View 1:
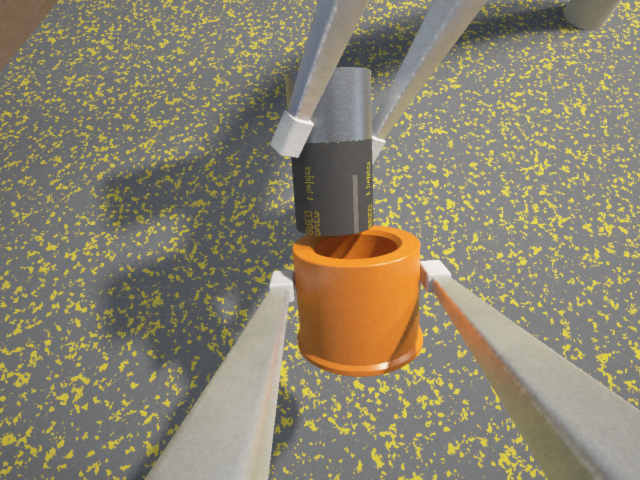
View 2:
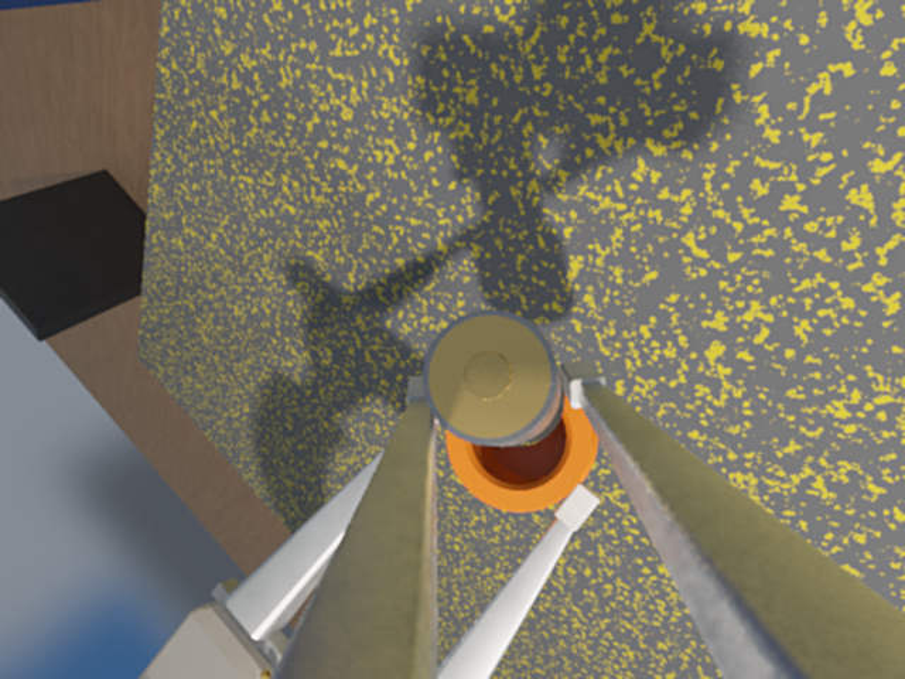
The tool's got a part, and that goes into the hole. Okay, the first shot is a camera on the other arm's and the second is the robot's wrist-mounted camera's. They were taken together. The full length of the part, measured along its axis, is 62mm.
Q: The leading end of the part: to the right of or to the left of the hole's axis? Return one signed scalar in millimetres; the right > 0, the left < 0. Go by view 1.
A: -8.1
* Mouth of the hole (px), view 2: (516, 435)
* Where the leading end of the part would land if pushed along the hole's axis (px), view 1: (335, 236)
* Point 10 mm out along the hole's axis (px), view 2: (512, 435)
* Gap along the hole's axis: 4.6 mm
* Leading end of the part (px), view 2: (516, 397)

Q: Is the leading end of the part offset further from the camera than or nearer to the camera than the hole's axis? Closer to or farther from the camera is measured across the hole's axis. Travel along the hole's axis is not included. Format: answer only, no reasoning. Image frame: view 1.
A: Further
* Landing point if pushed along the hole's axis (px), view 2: (518, 398)
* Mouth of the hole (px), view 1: (355, 242)
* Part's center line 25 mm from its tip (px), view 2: (507, 390)
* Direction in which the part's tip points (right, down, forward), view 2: [0.23, 0.19, 0.96]
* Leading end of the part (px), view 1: (334, 226)
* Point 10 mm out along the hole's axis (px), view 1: (354, 218)
